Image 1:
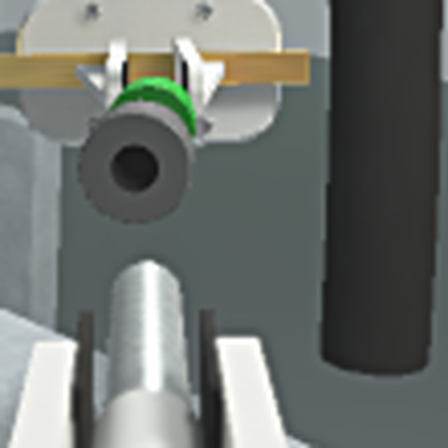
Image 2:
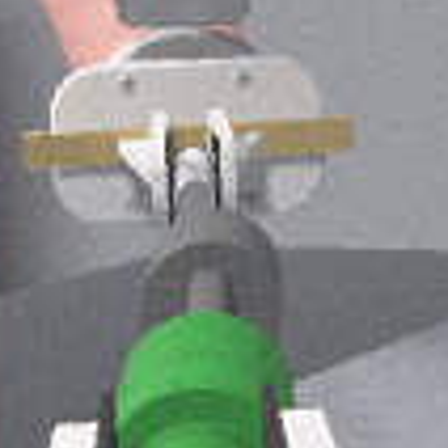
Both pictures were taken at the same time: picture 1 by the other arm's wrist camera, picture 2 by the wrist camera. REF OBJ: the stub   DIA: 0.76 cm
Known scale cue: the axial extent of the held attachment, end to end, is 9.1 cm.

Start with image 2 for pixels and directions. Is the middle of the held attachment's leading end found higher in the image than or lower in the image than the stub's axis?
Lower
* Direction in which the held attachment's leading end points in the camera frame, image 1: [-0.02, 0.08, -1.00]
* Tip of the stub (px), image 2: (196, 200)
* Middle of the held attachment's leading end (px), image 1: (134, 168)
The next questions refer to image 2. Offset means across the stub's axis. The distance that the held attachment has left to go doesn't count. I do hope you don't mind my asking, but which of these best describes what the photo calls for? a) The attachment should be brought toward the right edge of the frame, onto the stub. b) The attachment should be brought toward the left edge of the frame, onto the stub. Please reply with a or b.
b
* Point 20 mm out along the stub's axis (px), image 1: (145, 241)
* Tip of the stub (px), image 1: (146, 295)
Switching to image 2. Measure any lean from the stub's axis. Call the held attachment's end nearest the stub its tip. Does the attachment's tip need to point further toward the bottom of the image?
Yes
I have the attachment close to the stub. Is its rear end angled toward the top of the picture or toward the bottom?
Bottom
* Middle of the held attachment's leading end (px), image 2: (214, 272)
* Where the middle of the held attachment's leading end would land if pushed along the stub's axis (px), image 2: (204, 211)
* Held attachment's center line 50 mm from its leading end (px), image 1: (148, 130)
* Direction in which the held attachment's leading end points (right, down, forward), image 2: [0.00, -0.21, 0.98]
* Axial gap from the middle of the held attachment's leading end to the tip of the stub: 66 mm
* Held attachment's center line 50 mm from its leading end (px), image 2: (206, 401)
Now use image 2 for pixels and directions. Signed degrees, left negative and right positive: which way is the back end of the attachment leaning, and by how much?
-3°
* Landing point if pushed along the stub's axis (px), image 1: (132, 315)
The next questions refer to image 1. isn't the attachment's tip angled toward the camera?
yes
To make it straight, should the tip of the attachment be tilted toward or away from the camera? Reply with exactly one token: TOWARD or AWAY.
AWAY
